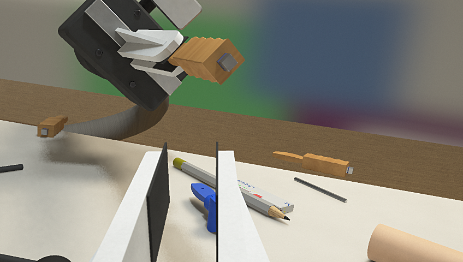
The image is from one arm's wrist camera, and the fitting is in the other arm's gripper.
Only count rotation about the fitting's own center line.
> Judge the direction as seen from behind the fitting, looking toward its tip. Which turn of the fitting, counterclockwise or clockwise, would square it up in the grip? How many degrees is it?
Clockwise, 2 degrees
